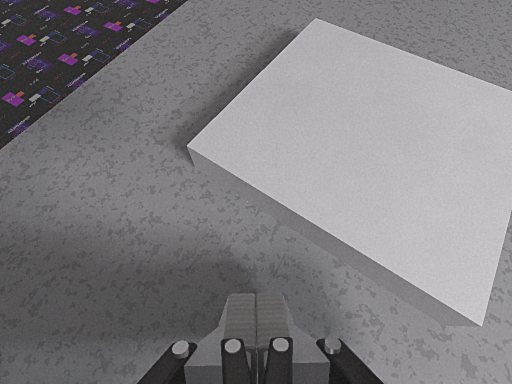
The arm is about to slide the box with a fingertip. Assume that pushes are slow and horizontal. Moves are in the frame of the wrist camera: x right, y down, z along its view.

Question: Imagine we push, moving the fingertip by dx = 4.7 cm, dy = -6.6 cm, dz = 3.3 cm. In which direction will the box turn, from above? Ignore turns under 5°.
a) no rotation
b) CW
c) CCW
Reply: a
